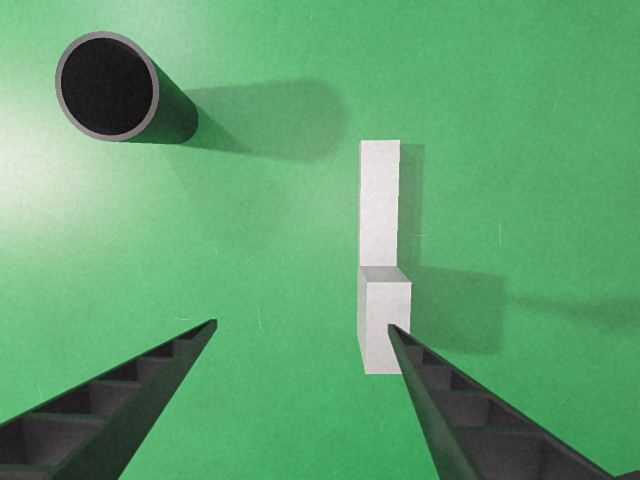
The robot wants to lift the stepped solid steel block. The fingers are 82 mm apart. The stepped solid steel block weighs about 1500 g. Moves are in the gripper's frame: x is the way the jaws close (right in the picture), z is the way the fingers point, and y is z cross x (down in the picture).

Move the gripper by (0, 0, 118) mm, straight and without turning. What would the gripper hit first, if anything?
The stepped solid steel block

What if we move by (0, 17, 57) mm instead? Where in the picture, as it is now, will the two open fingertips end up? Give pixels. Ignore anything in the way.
(245, 314) and (370, 317)
